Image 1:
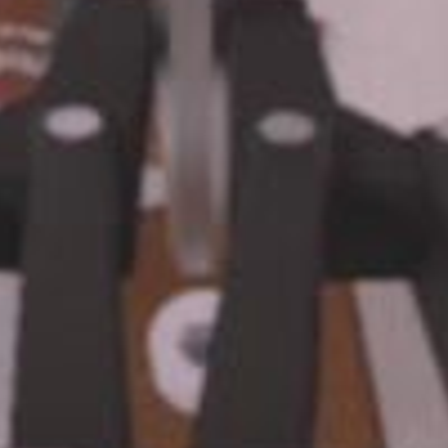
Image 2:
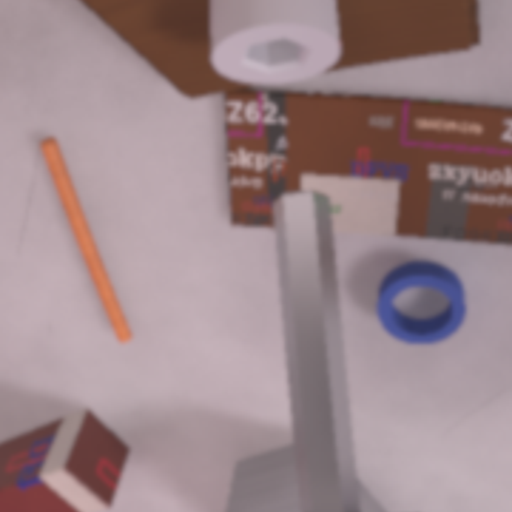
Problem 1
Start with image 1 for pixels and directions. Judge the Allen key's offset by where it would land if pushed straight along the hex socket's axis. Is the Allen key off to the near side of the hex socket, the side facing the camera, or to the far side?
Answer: far
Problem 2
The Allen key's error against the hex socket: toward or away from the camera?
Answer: Away
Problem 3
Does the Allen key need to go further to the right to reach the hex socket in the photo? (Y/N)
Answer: Y
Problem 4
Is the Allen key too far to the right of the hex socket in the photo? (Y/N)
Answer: N
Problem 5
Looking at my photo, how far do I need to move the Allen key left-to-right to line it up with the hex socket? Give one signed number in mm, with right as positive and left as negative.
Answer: +1.0 mm
